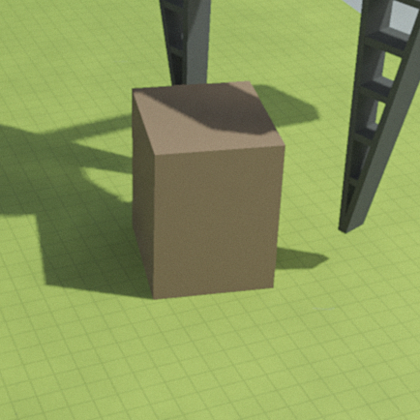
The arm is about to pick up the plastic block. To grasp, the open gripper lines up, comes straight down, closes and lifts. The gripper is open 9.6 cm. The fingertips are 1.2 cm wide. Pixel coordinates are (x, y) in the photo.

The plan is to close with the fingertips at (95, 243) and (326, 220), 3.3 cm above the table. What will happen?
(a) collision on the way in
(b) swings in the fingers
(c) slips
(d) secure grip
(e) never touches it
d
